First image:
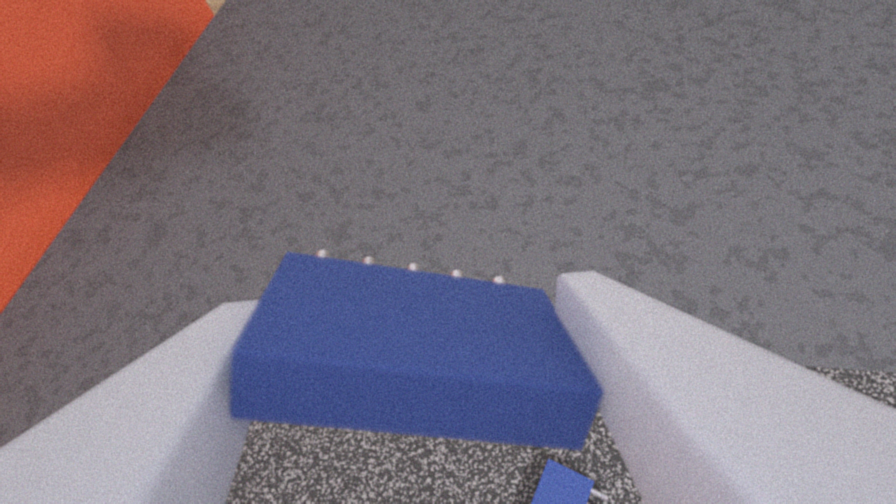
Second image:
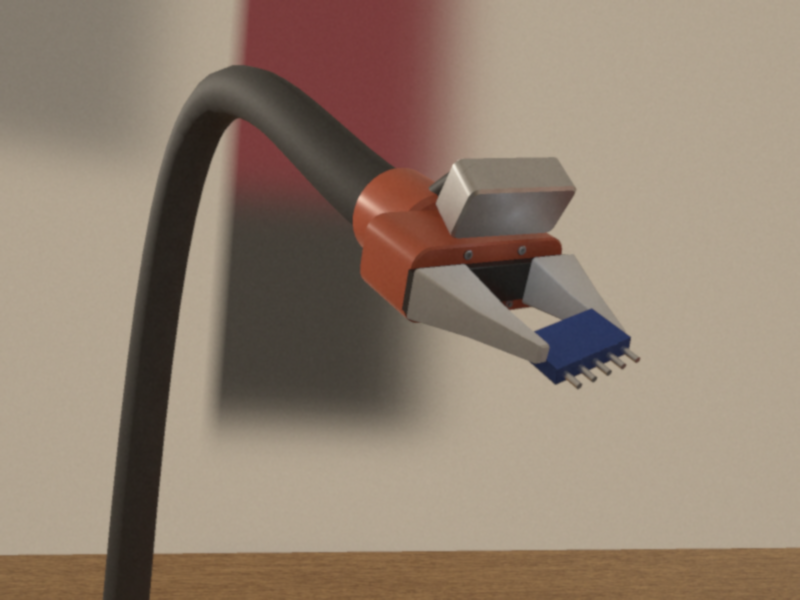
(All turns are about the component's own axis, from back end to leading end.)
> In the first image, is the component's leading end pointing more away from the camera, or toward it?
away

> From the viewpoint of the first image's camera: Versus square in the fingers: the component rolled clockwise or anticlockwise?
clockwise

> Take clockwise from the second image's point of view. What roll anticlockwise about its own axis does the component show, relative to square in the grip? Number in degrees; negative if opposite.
+14

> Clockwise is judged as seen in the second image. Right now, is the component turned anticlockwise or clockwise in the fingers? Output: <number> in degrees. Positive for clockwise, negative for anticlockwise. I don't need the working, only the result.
-14

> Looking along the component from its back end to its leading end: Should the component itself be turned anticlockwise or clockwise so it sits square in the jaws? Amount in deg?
anticlockwise, 14 deg
